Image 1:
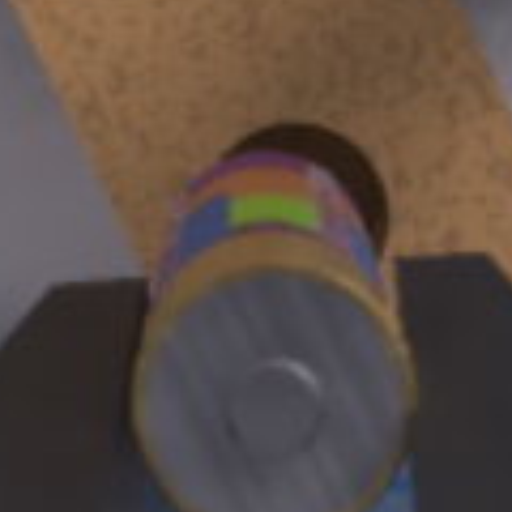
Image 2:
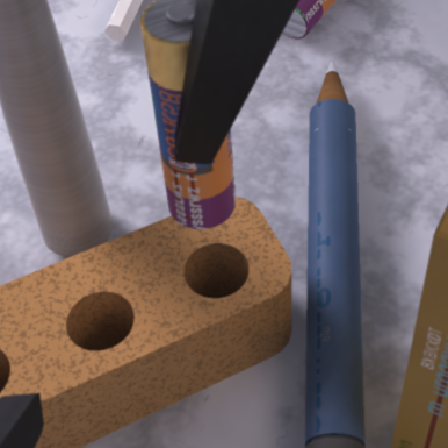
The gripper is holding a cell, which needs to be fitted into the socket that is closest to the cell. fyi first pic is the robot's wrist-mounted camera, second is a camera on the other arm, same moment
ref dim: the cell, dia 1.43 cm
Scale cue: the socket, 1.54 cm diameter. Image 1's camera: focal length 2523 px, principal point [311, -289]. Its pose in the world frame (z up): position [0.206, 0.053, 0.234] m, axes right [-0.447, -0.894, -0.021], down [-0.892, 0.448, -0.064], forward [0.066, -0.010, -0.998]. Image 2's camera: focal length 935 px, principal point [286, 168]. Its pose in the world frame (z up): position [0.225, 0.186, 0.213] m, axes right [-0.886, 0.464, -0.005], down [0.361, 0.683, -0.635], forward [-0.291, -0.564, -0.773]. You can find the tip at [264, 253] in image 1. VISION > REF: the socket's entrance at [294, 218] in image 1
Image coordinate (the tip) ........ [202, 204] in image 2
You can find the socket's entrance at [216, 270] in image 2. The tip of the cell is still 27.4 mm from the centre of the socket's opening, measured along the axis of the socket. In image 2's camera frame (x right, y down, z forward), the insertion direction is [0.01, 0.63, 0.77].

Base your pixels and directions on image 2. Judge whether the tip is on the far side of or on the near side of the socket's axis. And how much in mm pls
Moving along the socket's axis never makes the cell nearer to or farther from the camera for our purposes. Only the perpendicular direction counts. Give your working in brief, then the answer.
Tip at [202, 204], socket at [216, 270]
Gap along the axis ≈ 27.4 mm
Pushed straight in, it lands at [211, 275]
Its miss has a component of 4.2 px to the near side
Scale that way ≈ 3.58 px/mm
Offset = 4.2 / 3.58 = 1.2 mm
Final answer: 1.2 mm to the near side

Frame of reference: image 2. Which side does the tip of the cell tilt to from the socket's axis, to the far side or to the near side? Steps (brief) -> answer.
Tip at [202, 204]
50 mm back along its center line: [181, 17]
If it were straight, that would be at [180, 26]
The difference has a component of 9.5 px to the far side
At about 3.91 px/mm, that's 9.5 / 3.91 = 2.4 mm
Its tail end leans asin(2.4 / 50) = 3° that way, so its tip points to the near side
Final answer: Near side
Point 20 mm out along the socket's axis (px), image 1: [287, 255]
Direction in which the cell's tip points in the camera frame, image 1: [-0.03, 0.06, 1.00]
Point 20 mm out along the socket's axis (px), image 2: [210, 219]
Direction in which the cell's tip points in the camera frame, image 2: [0.01, 0.67, 0.74]
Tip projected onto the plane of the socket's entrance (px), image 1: [278, 202]

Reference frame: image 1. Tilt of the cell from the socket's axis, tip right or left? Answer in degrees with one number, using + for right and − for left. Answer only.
-3

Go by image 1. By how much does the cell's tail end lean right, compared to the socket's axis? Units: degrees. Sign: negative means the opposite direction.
3
